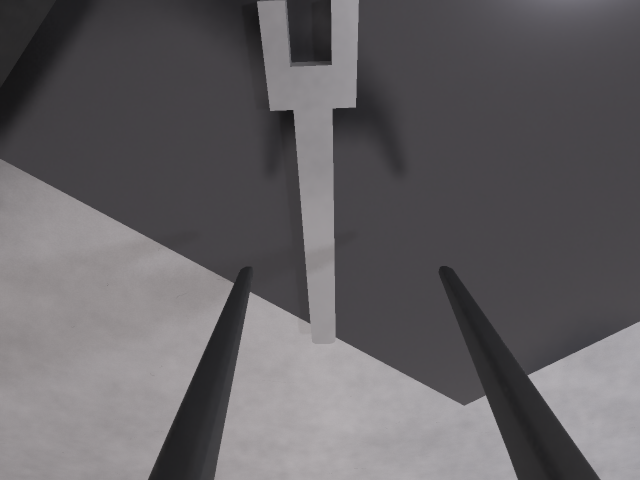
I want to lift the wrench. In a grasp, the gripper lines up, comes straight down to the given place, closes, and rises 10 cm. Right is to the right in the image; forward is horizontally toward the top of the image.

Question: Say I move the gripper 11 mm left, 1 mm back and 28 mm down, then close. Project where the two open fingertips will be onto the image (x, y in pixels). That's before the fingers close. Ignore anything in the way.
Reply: (236, 230) and (394, 230)

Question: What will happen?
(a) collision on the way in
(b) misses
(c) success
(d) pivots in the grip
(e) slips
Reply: b

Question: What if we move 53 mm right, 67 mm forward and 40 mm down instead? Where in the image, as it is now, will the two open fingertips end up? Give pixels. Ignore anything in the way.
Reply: (397, 50) and (594, 52)

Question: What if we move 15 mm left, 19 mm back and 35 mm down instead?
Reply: (237, 251) and (379, 251)

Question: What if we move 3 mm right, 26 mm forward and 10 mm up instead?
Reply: (248, 228) and (475, 228)

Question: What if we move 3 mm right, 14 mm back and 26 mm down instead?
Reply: (272, 255) and (423, 255)

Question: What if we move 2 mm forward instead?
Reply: (252, 266) and (440, 266)
